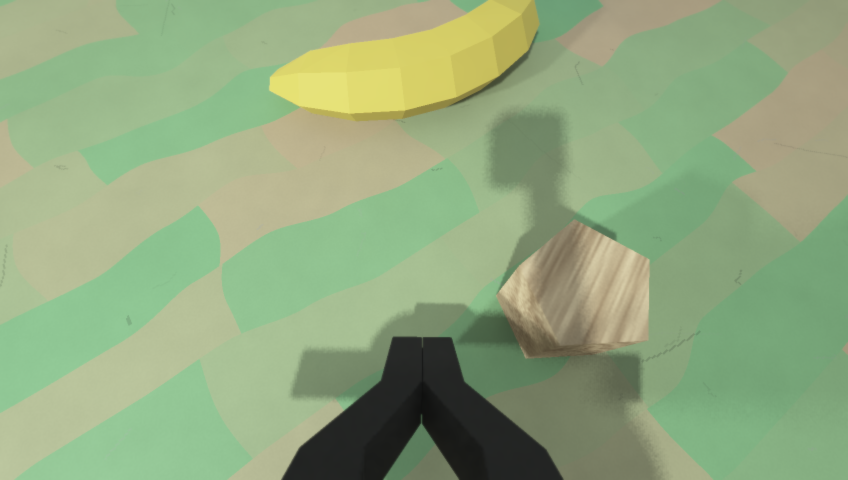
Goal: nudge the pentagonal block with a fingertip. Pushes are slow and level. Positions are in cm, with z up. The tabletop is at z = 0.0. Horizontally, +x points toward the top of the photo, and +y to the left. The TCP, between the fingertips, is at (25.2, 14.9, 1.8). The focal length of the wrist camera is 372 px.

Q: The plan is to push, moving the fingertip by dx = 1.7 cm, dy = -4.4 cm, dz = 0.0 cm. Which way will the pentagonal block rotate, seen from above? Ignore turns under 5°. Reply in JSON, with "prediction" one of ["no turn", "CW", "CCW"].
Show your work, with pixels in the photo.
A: The push goes from (421, 357) to (546, 306).
In the photo, it goes mostly right.
The center of mass is at (567, 298).
The push's line passes through the center of mass.
Pushing right, through the center of mass, slides it with almost no turn.
Answer: {"prediction": "no turn"}
